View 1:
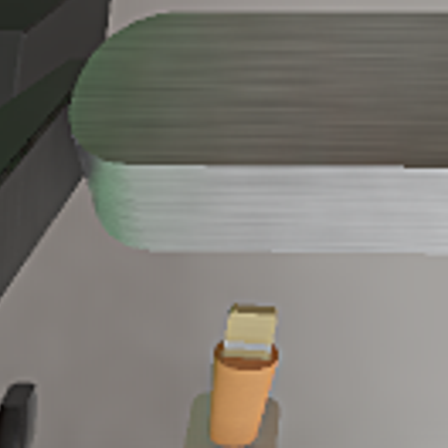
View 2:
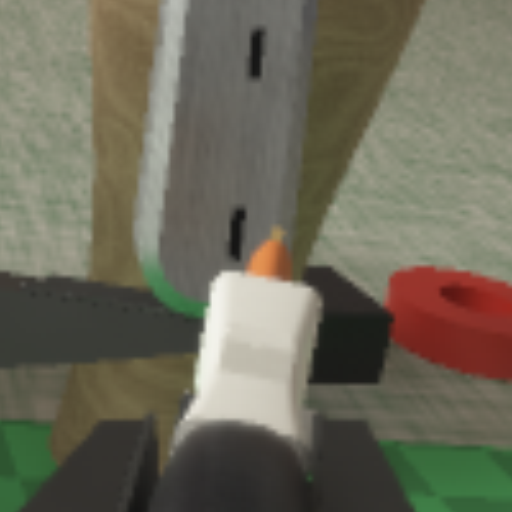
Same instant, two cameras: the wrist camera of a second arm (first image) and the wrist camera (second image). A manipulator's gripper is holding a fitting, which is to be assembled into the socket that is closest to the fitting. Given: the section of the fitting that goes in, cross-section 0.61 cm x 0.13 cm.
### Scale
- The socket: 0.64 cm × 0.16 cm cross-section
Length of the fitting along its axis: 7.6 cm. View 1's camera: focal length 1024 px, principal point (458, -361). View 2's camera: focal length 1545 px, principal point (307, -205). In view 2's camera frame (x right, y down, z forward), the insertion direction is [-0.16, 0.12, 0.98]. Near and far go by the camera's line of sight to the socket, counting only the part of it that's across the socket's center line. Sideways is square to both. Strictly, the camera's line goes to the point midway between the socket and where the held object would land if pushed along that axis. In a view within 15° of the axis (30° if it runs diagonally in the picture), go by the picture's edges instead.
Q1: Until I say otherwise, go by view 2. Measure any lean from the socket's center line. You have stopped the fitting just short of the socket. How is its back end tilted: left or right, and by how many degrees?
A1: Left, 11°
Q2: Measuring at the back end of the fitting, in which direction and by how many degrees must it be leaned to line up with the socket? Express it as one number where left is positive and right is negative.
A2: -11°
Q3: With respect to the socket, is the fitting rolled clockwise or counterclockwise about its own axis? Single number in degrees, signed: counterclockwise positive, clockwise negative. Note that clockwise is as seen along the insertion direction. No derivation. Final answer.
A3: -4
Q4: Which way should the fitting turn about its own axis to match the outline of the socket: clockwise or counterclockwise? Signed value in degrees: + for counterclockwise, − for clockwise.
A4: 4
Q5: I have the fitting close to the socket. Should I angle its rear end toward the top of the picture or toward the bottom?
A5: Top
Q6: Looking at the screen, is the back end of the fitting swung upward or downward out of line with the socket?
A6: downward
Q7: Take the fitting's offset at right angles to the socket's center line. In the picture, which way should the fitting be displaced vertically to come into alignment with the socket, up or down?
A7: Down
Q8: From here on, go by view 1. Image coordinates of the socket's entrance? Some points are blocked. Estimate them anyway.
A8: (203, 161)
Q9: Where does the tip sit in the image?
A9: (254, 309)
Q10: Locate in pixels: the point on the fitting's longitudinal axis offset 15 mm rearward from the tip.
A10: (239, 392)
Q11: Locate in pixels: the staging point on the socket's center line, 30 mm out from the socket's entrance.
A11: (235, 312)
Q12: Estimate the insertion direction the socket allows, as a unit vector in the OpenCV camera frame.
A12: [-0.02, -0.89, -0.46]
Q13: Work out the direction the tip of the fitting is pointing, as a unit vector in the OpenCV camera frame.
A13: [0.19, -0.94, -0.30]
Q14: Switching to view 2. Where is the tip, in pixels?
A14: (273, 253)
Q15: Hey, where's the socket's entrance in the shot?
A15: (236, 233)
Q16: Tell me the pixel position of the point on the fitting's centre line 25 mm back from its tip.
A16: (256, 353)
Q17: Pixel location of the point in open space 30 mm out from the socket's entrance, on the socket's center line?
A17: (269, 277)
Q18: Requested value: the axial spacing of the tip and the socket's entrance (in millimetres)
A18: 29.7 mm
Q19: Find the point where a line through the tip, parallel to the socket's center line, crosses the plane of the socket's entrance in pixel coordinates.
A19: (240, 213)
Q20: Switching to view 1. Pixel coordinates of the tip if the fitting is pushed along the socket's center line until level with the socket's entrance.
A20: (225, 160)
